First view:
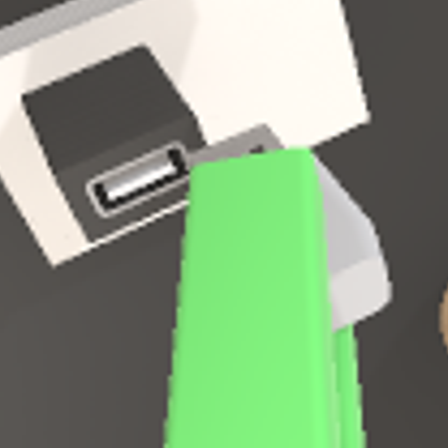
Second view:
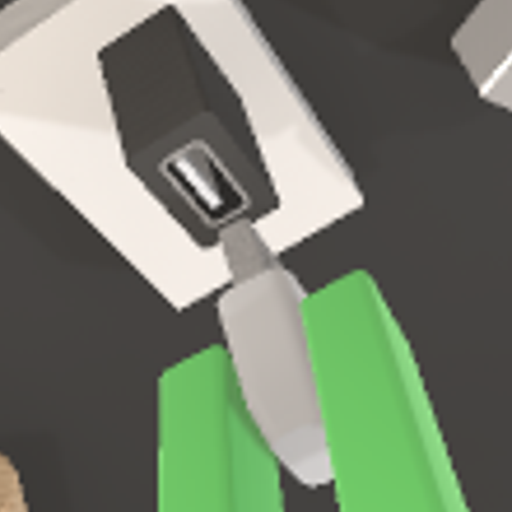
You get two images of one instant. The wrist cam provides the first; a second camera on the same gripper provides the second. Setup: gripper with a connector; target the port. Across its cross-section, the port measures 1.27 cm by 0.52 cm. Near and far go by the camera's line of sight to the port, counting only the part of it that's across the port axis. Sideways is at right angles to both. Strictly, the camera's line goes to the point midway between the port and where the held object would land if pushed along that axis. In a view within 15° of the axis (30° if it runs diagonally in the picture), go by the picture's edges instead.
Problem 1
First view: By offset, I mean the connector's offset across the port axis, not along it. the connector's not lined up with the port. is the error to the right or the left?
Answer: to the right
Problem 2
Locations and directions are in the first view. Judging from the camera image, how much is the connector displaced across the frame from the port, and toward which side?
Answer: 12.2 mm toward the right
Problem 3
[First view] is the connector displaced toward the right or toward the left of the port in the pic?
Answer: toward the right
